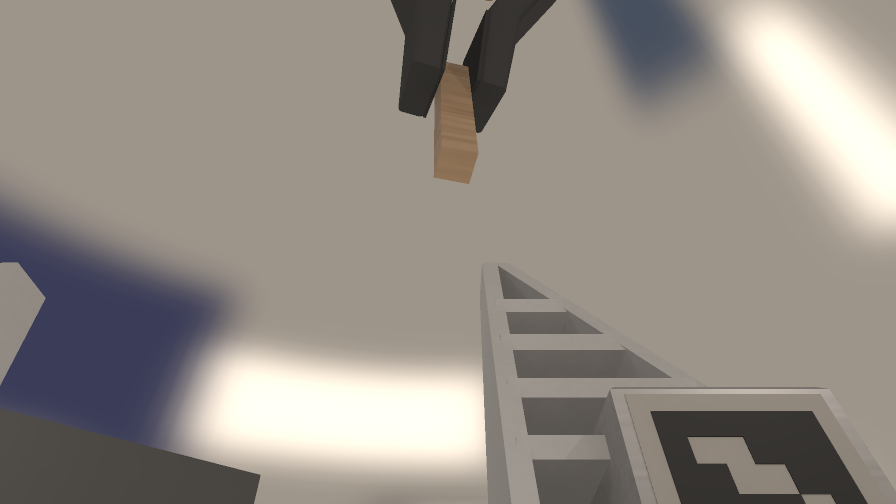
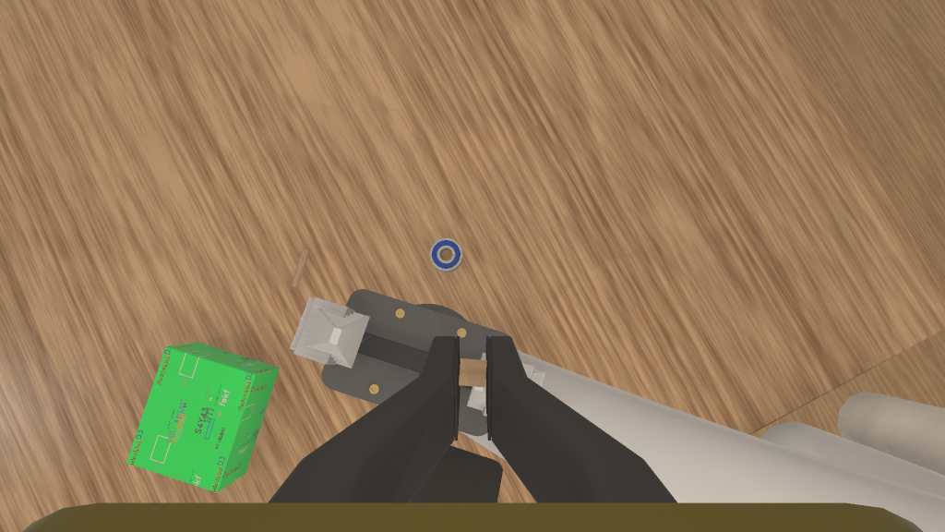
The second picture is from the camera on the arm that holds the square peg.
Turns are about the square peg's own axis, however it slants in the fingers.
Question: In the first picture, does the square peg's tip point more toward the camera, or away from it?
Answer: toward
